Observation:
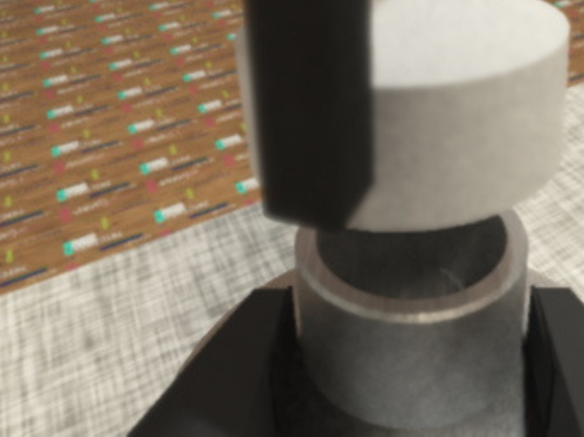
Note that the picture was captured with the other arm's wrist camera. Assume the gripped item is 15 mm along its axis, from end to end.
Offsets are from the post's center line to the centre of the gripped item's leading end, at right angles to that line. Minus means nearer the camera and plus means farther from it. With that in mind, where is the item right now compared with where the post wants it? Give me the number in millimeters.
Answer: -5.4 mm

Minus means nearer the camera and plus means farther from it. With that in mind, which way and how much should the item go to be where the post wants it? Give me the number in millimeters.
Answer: +5.4 mm

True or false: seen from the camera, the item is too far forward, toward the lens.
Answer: True

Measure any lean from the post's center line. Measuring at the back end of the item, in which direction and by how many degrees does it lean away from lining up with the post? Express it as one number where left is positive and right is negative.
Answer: +2°
